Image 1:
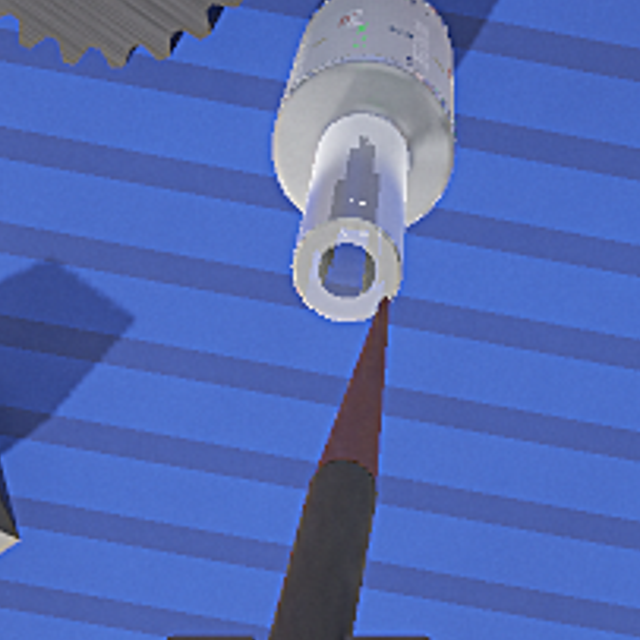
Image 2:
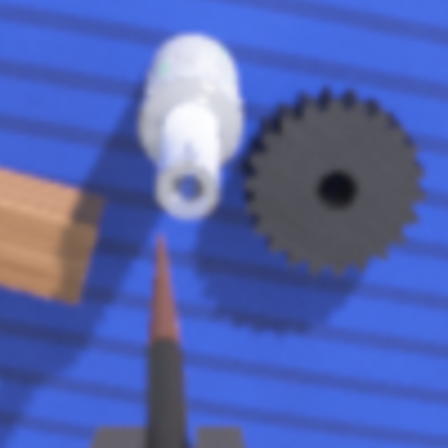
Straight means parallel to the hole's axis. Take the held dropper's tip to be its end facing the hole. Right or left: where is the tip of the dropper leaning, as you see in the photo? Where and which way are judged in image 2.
left
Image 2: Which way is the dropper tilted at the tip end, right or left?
Left
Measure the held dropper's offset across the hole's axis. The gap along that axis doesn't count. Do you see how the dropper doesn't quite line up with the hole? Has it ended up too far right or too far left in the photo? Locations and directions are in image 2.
It's ended up too far left.
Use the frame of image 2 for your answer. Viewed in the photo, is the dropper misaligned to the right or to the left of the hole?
Left
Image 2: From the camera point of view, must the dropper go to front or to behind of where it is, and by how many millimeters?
To front, 3.7 mm
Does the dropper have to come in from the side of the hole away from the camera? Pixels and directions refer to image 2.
Yes
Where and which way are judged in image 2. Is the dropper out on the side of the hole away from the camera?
Yes
